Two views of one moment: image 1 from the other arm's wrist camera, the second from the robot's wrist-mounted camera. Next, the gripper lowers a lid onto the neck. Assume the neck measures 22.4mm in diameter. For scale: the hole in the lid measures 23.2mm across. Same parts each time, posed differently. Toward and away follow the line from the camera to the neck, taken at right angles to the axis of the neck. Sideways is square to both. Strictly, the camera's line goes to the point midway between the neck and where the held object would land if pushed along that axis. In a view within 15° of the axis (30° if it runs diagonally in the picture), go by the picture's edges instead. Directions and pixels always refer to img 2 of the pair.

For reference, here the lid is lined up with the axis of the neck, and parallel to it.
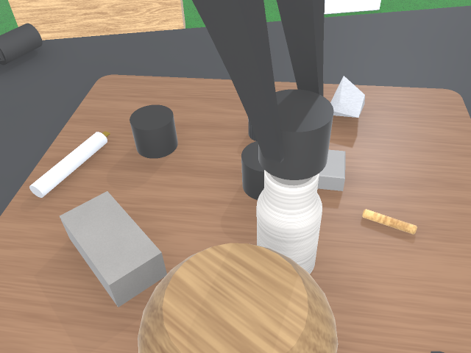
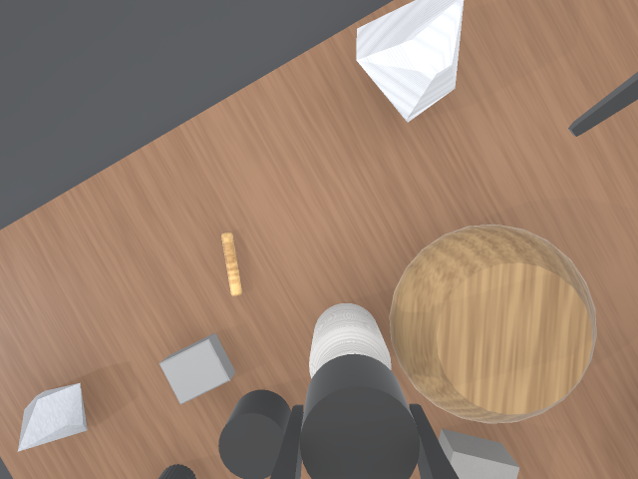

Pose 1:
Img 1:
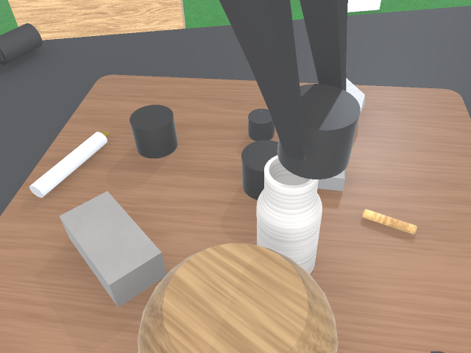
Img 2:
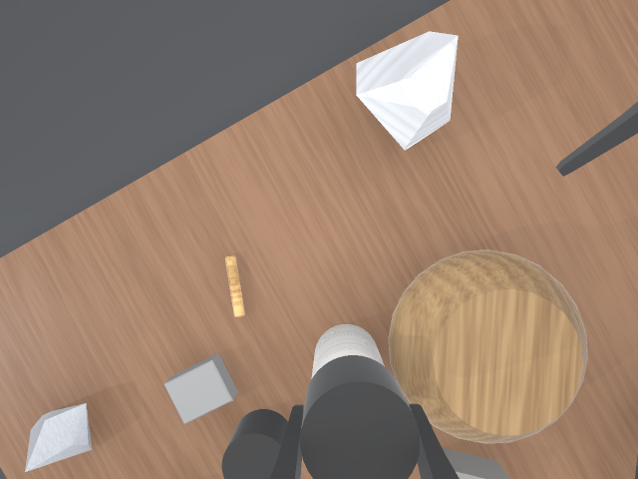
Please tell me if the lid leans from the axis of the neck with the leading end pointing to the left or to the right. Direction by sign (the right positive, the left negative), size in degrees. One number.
-1
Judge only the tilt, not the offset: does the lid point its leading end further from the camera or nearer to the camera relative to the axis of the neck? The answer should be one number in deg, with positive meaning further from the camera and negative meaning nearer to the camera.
2
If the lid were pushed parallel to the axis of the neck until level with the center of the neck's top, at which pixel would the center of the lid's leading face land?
(351, 387)

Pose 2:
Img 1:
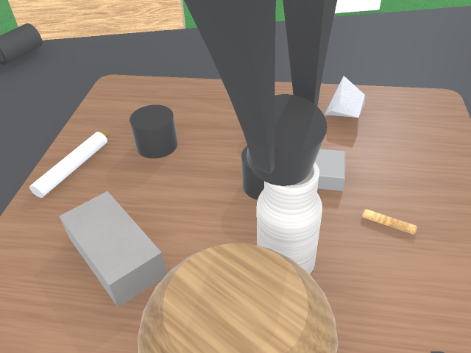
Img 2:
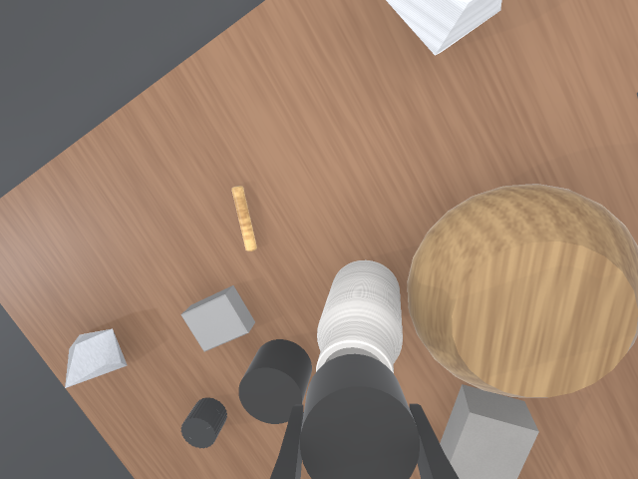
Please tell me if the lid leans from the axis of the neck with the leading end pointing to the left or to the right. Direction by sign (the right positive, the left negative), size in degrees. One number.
-6
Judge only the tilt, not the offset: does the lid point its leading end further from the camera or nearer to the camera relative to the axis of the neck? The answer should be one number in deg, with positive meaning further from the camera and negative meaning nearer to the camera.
14
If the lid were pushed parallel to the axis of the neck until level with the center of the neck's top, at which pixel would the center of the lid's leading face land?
(355, 392)

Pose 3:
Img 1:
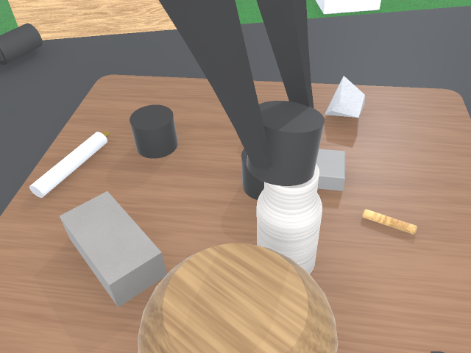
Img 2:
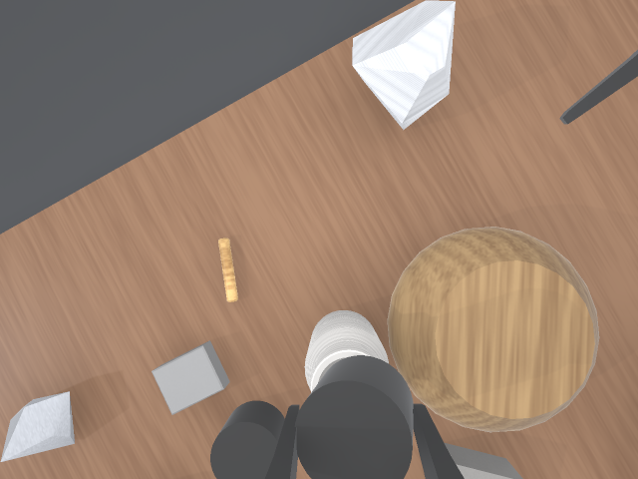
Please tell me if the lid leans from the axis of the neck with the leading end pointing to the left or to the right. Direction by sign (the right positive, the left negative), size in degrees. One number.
11
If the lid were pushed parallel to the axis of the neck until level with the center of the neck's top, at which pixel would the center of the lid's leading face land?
(363, 400)

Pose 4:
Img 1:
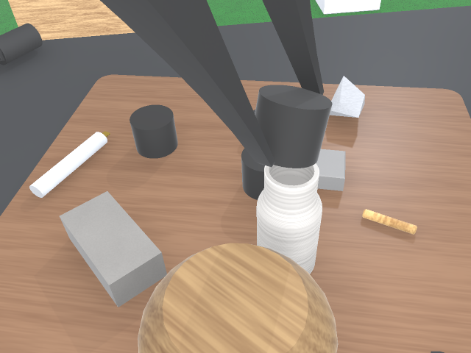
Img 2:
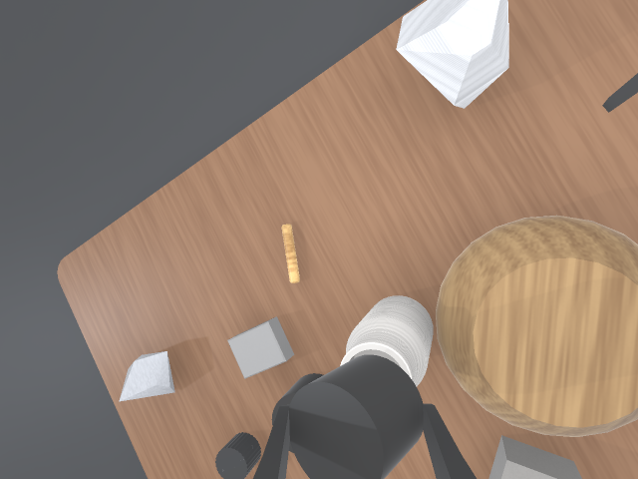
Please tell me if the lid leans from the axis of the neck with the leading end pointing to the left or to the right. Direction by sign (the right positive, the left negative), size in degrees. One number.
17
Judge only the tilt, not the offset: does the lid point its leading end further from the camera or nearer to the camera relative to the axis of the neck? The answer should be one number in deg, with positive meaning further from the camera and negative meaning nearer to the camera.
-8
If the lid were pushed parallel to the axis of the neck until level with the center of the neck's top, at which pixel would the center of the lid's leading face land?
(384, 388)
